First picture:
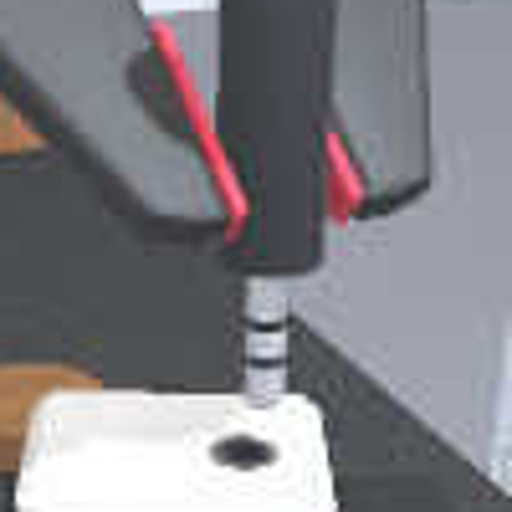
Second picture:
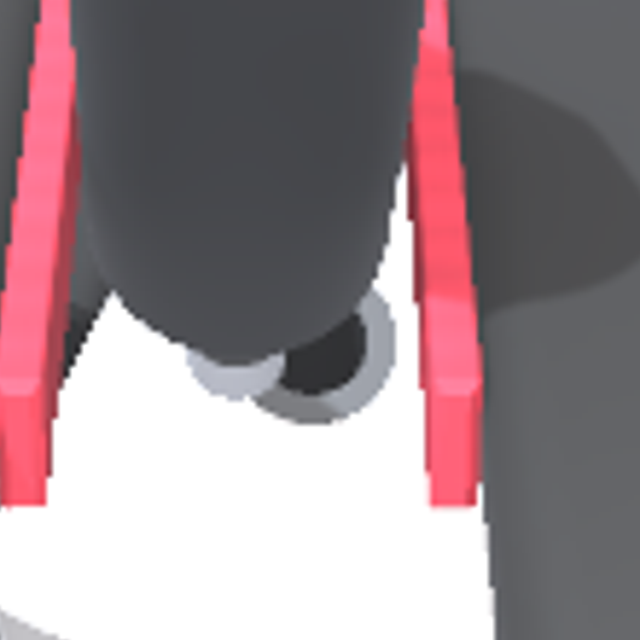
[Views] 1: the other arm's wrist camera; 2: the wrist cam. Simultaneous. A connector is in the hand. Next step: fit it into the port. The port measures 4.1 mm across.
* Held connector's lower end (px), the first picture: [263, 403]
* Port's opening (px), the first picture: [243, 453]
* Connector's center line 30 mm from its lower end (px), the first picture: [275, 69]
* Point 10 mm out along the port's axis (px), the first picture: [247, 351]
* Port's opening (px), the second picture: [311, 341]
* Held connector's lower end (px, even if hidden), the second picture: [235, 357]
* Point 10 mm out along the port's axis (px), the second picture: [319, 244]
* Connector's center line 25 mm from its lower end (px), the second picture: [244, 68]
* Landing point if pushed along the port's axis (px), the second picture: [234, 388]
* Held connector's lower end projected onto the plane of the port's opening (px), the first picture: [262, 438]
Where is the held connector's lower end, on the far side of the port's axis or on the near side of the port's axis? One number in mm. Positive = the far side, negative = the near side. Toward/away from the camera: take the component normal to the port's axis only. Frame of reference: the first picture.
2.9
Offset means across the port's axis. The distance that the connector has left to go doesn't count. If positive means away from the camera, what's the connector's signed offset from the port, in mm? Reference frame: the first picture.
+2.9 mm
